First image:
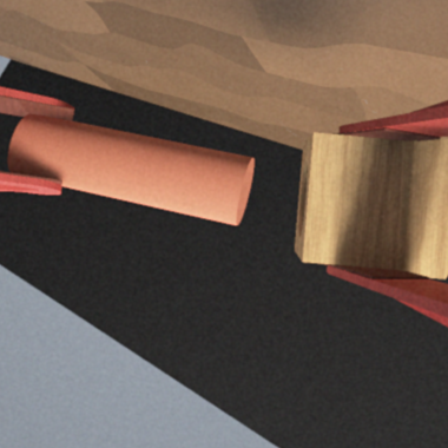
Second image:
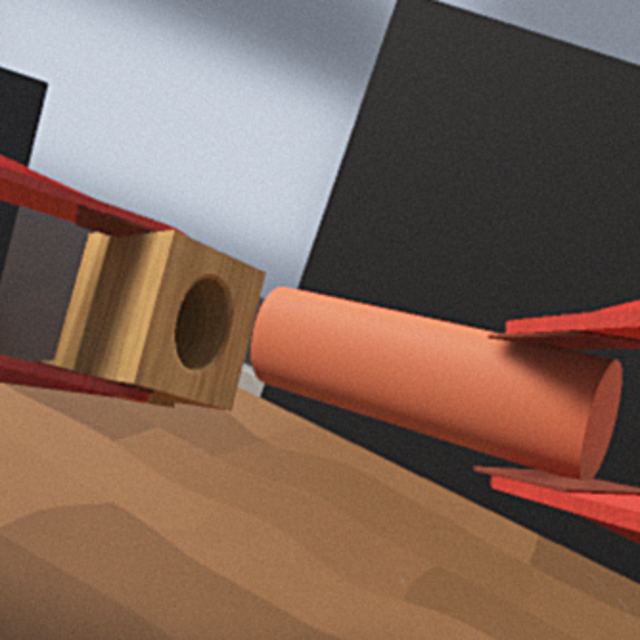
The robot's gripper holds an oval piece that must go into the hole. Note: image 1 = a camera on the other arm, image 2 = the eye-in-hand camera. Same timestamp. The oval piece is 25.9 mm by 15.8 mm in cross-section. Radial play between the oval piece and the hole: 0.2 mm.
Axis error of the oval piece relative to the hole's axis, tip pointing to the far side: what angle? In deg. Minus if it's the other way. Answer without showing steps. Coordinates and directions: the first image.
-11
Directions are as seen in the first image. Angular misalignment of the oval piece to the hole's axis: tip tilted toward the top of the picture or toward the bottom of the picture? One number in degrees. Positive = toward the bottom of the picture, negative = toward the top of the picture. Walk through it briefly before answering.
Tip at (245, 191)
50 mm back along its center line: (120, 164)
If it were straight, that would be at (109, 179)
The difference has a component of 16.1 px toward the top of the picture
At about 2.66 px/mm, that's 16.1 / 2.66 = 6.1 mm
Its rear end leans asin(6.1 / 50) = 7° that way, so its tip points toward the bottom of the picture
Answer: 7
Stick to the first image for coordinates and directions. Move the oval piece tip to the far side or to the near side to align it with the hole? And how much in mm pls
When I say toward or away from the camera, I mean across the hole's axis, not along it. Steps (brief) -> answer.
The first image: tip at (245, 191), hole at (303, 196)
The second image: tip at (274, 335), hole at (204, 324)
Let g be the gap along the axis, d the offset away from the first image's camera, and s the offset downward in the first image
s ≈ -0.1 mm
In the first image it looks 21.4 mm out along the axis: 0.99 g + 0.1 d = 21.4
In the second image it looks 18.1 mm out along the axis: 0.55 g + 0.8 d + 0.24 s = 18.1
Solving: g = 20.8 mm, d = 8.4 mm
Answer: near side, 8.4 mm
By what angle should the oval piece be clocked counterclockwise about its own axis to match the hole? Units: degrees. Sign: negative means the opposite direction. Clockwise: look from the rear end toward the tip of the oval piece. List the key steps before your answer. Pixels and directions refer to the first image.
Across its tip, its midline runs from (236, 224) to (253, 158)
Matched to the hole, that would run from (238, 225) to (252, 157)
So it's rolled about 10° counterclockwise
Answer: -10
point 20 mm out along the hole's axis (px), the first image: (246, 191)
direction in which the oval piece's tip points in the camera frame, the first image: [0.97, 0.20, -0.16]
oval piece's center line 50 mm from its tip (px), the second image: (429, 376)
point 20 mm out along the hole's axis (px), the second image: (247, 325)
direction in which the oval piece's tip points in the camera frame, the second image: [-0.80, -0.24, 0.56]
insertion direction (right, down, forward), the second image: [-0.72, -0.08, 0.69]
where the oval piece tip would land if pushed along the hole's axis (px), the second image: (228, 333)
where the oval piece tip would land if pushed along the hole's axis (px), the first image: (300, 196)
